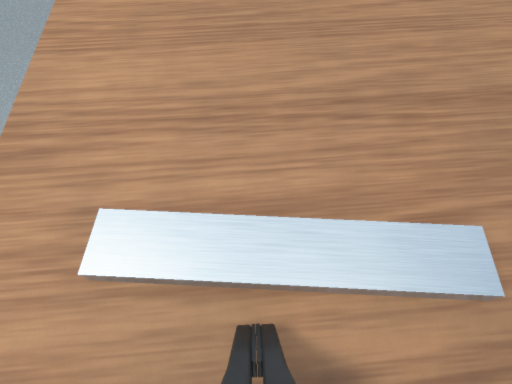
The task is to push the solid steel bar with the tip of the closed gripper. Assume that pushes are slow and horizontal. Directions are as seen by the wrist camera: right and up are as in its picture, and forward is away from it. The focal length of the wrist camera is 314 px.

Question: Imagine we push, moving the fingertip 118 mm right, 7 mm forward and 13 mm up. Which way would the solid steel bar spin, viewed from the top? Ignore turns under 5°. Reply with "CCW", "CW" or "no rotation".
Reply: no rotation
